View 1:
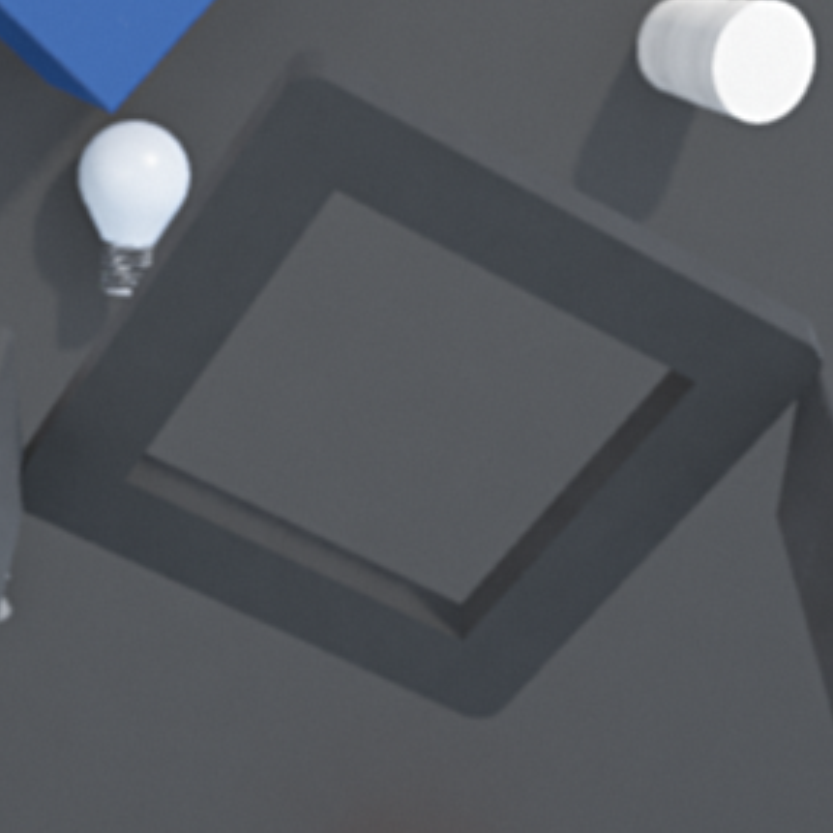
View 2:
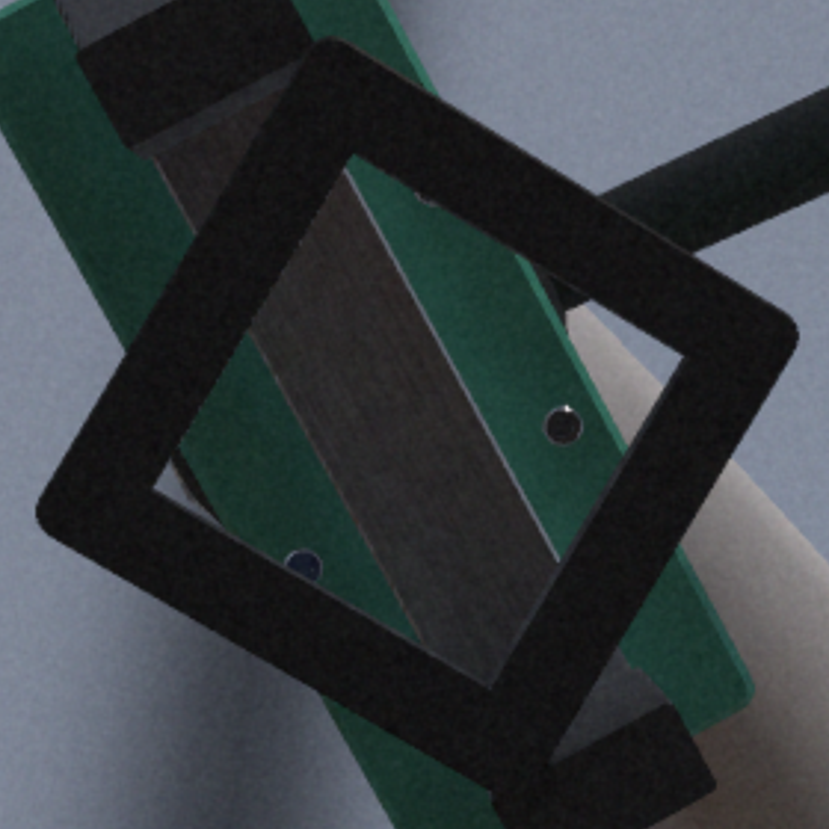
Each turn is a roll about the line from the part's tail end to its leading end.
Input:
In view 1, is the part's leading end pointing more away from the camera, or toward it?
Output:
Away
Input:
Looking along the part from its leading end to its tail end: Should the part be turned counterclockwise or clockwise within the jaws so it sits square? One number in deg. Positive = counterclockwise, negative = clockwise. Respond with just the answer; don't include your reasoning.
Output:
-30
